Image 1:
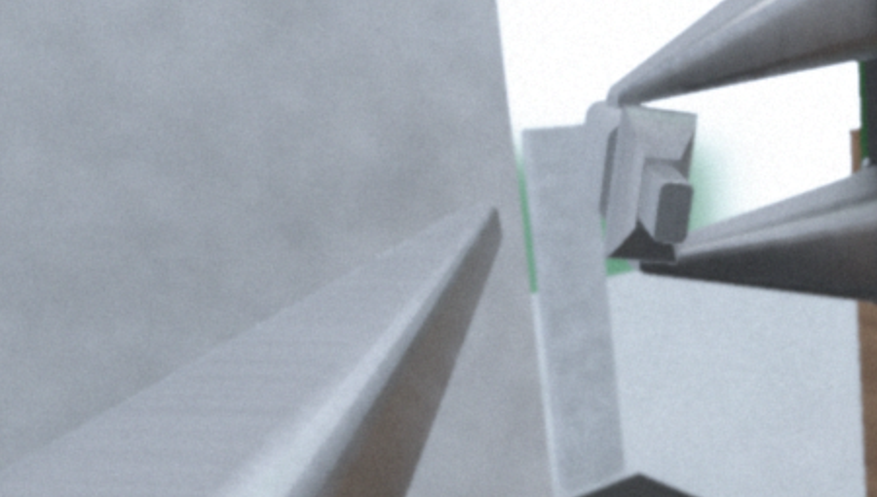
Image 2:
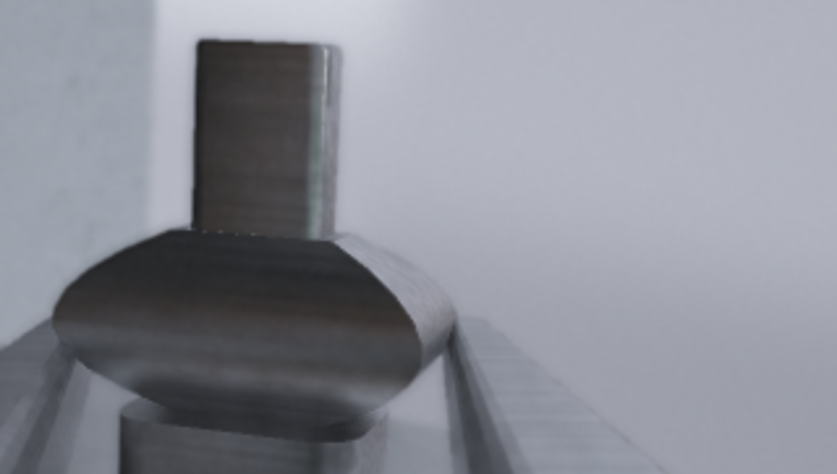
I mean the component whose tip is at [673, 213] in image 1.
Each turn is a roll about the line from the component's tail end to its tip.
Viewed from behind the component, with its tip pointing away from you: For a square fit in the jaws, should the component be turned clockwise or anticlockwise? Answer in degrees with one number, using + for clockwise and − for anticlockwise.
15.1
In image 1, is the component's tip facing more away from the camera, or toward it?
toward
